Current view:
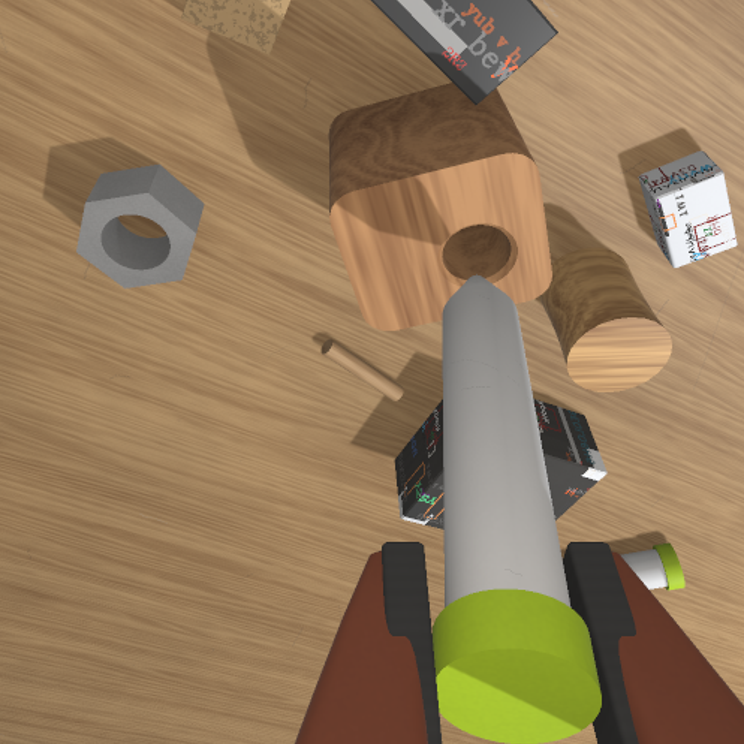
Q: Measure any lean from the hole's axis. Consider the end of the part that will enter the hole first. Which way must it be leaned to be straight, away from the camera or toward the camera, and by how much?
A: Toward the camera, 9°
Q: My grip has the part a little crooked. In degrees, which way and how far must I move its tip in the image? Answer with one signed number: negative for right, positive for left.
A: 5°
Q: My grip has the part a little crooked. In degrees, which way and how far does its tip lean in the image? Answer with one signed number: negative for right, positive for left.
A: -5°
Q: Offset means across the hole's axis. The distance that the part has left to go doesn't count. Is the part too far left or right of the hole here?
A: left
